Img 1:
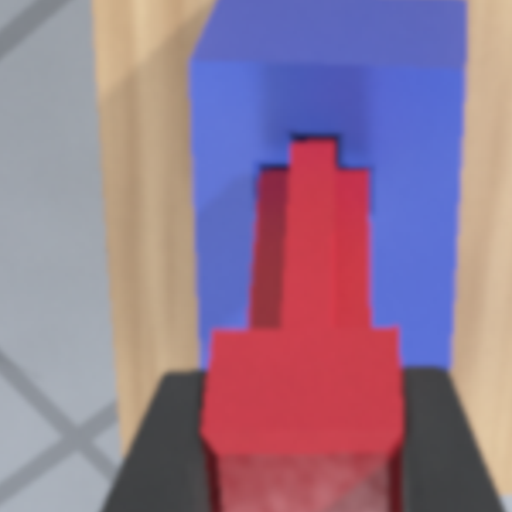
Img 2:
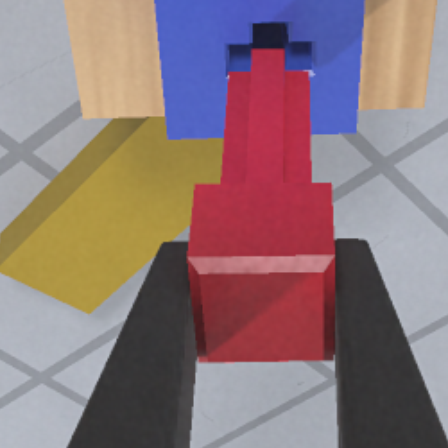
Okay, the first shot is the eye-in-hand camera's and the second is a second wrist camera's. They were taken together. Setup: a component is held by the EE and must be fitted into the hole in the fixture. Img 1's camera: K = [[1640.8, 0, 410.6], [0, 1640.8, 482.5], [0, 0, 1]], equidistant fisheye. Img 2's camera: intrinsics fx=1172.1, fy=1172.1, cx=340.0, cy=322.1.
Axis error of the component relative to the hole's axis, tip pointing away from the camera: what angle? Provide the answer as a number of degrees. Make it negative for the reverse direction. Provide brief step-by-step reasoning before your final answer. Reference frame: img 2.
Tip at (269, 82)
30 mm back along its center line: (265, 250)
If it were straight, that would be at (288, 280)
The difference has a component of 28.7 px nearer to the camera
At about 7.17 px/mm, that's 28.7 / 7.17 = 4.0 mm
Its tail end leans asin(4.0 / 30) = 8° that way, so its tip points further from the camera
Answer: 8
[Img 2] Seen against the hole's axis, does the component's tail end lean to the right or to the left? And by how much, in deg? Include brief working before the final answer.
Tip at (269, 82)
30 mm back along its center line: (265, 250)
If it were straight, that would be at (288, 280)
The difference has a component of 19.5 px to the left
At about 10.55 px/mm, that's 19.5 / 10.55 = 1.8 mm
Its tail end leans asin(1.8 / 30) = 3° that way, so its tip points to the right
Answer: 3° left
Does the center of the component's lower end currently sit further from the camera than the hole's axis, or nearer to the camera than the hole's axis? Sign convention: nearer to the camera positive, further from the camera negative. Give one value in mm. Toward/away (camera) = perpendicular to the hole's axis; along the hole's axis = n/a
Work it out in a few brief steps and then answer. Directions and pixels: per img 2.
Img 2: tip at (269, 82), hole at (270, 59)
Img 1: tip at (314, 185), hole at (313, 188)
Let g be the gap along the axis, d the offset away from img 2's camera, and s the offset to the right in img 2
s ≈ -0.4 mm
In img 2 it looks 2.5 mm out along the axis: 0.61 g + 0.79 d = 2.5
In img 1 it looks -0.3 mm out along the axis: 0.43 g - 0.88 d + 0.23 s = -0.3
Solving: g = 2.3 mm, d = 1.4 mm
Answer: -1.4
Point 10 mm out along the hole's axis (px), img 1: (302, 241)
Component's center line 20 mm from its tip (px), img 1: (310, 331)
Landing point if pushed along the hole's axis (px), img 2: (268, 69)
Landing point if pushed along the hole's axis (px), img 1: (316, 173)
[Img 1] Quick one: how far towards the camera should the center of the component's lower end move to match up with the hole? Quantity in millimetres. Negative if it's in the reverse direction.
-1.4
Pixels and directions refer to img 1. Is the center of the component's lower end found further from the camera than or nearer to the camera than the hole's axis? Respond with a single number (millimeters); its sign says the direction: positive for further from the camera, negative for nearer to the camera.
-1.4
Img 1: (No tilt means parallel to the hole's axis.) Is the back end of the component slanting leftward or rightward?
It slants rightward.
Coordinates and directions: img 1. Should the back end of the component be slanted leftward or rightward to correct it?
It should be slanted leftward.
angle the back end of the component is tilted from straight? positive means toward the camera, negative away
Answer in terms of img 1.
-7°
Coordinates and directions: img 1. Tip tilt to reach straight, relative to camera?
7° away from the camera.
